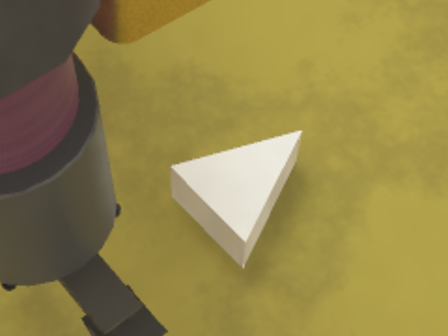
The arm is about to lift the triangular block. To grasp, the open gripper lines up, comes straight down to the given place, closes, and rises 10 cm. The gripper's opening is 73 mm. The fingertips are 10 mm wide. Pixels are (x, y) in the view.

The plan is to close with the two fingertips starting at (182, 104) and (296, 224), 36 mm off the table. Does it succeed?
No.
